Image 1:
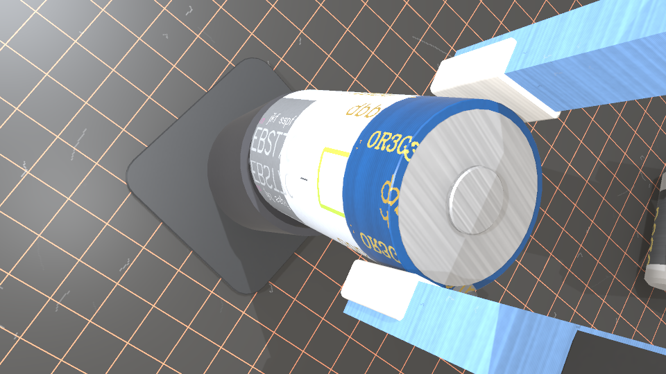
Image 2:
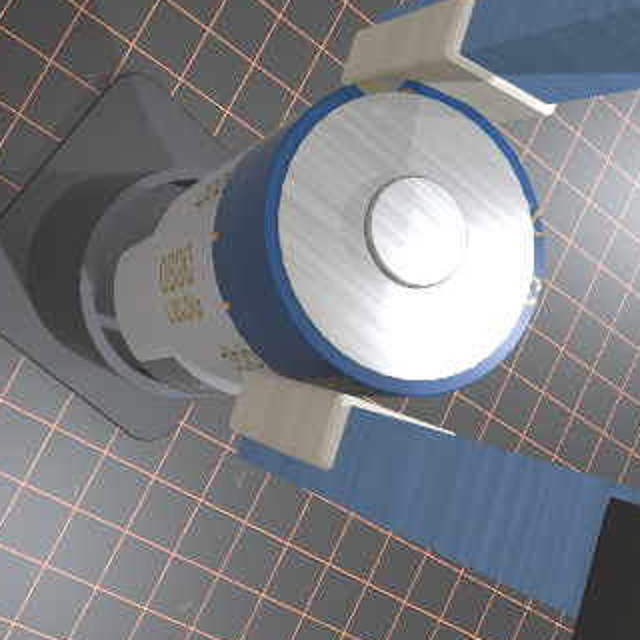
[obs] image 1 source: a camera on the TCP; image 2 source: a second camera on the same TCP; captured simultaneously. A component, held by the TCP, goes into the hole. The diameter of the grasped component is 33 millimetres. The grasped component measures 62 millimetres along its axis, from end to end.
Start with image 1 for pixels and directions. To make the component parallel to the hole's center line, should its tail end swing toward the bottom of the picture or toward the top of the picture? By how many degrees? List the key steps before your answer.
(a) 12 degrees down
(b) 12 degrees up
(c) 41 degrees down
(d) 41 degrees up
Tip at [309, 154]
50 mm back along its center line: [431, 188]
If it were straight, that would be at [419, 130]
The difference has a component of 58.8 px toward the bottom of the picture
At about 5.55 px/mm, that's 58.8 / 5.55 = 10.6 mm
Its tail end leans asin(10.6 / 50) = 12° that way, so its tip points toward the top of the picture
Final answer: b
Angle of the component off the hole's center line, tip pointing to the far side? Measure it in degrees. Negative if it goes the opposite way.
-1
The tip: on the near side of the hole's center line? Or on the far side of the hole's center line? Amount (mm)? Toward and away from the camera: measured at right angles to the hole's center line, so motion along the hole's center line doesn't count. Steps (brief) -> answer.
Image 1: tip at [309, 154], hole at [311, 163]
Image 2: tip at [211, 294], hole at [192, 282]
Let g be the gap along the axis, d the offset away from image 1's camera, and s the offset downward in image 1
s ≈ -2.3 mm
In image 1 it looks 0.1 mm out along the axis: 0.4 g + 0.92 d + 0.02 s = 0.1
In image 2 it looks 3.5 mm out along the axis: 0.41 g - 0.8 d - 0.44 s = 3.5
Solving: g = 3.5 mm, d = -1.3 mm
Final answer: 1.3 mm to the near side
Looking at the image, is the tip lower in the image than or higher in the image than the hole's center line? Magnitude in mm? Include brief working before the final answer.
Tip at [309, 154], hole at [311, 163]
Gap along the axis ≈ 3.4 mm
Pushed straight in, it lands at [304, 155]
Its miss has a component of 8.6 px toward the top of the picture
Scale that way ≈ 3.81 px/mm
Offset = 8.6 / 3.81 = 2.3 mm
Final answer: 2.3 mm higher
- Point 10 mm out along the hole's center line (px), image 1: [327, 160]
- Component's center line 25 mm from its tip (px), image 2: [272, 276]
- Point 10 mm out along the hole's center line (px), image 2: [217, 287]
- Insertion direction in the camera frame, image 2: [-0.41, -0.04, 0.91]
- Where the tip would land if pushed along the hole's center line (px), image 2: [202, 293]
